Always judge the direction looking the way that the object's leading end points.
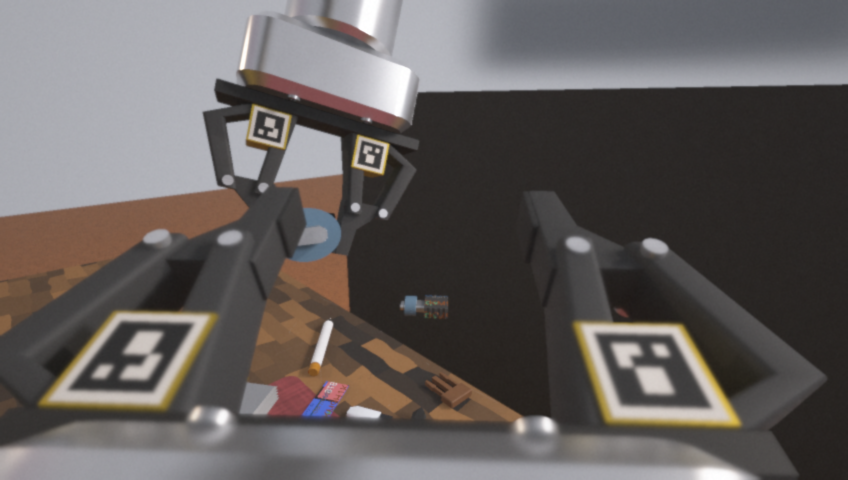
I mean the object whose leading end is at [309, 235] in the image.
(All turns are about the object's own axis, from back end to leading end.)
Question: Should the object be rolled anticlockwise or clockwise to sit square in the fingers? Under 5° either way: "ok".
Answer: anticlockwise
